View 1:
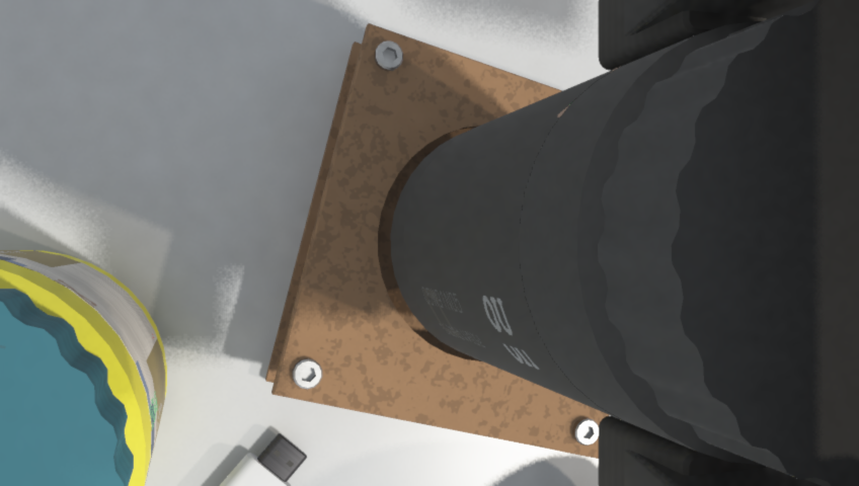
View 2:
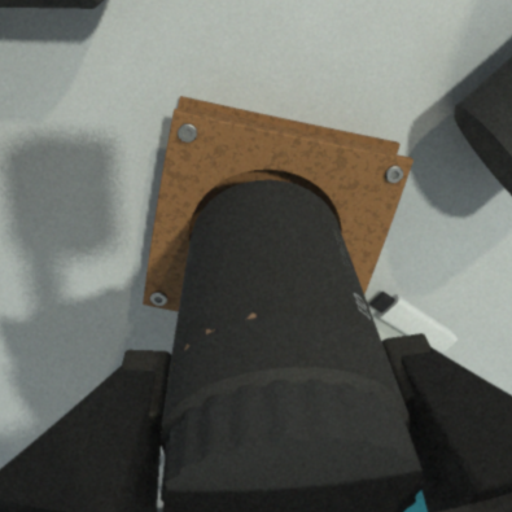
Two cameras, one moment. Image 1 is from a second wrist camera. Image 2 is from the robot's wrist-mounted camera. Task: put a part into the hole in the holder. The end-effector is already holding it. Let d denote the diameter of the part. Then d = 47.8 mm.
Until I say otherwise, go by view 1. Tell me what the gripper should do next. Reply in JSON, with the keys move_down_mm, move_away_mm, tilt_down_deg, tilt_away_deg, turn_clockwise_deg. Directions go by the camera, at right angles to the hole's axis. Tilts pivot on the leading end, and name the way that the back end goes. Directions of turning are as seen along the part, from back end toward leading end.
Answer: {"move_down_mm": 0.1, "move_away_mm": -0.1, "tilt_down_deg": 0, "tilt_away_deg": 0, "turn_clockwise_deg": 0}
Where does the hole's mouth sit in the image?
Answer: (493, 243)
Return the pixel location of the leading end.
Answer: (499, 243)
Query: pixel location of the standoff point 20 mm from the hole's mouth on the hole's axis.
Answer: (532, 243)
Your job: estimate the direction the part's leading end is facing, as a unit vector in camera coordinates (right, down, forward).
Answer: [-0.29, 0.00, 0.96]
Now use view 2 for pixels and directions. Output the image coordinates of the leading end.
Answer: (265, 244)
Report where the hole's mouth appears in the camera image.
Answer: (265, 239)
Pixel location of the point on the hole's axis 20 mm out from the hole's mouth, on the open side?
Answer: (268, 274)
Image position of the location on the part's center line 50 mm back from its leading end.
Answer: (276, 352)
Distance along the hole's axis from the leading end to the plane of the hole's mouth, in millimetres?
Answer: 3.4 mm
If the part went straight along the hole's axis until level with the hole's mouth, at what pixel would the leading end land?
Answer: (265, 239)
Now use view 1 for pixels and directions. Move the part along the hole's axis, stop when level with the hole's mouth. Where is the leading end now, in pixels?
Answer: (493, 243)
